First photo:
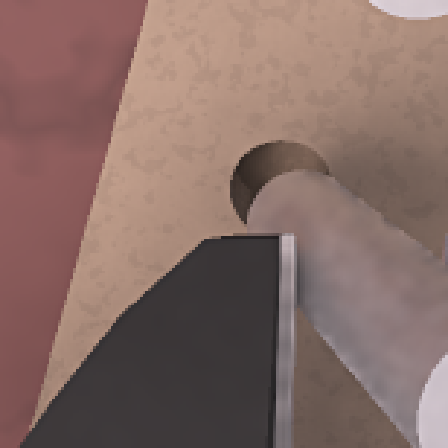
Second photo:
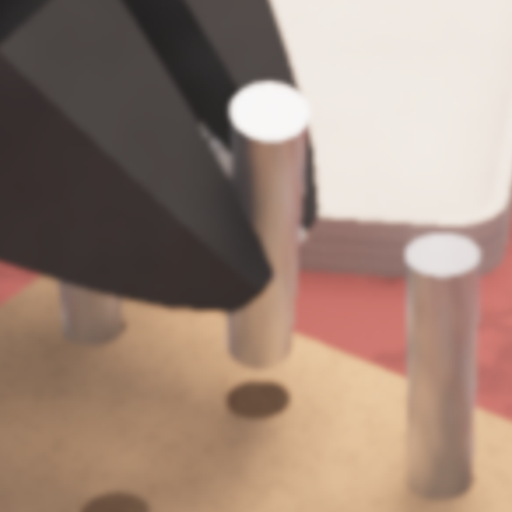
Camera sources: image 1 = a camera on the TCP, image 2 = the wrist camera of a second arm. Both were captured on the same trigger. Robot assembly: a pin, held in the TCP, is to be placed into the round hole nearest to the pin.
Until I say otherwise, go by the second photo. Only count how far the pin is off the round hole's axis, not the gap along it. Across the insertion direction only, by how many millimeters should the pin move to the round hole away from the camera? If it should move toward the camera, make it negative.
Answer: +2.2 mm
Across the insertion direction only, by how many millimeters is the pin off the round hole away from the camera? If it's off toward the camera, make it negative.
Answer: -2.2 mm
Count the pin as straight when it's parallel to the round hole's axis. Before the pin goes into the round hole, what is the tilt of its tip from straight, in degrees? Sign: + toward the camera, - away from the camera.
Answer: -16°
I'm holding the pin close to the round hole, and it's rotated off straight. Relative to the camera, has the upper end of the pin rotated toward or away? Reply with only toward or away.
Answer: toward
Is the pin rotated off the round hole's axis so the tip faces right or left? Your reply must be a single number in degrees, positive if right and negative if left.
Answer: -4
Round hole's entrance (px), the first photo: (281, 189)
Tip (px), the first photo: (301, 223)
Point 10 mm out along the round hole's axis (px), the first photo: (280, 230)
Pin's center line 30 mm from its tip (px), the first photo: (404, 322)
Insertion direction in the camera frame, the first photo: [-0.05, -0.25, 0.97]
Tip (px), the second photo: (259, 343)
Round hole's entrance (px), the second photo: (258, 399)
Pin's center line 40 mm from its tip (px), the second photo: (268, 152)
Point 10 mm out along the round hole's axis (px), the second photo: (255, 345)
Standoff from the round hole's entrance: 11.7 mm
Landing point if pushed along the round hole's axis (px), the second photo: (262, 407)
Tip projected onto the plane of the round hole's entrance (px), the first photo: (300, 175)
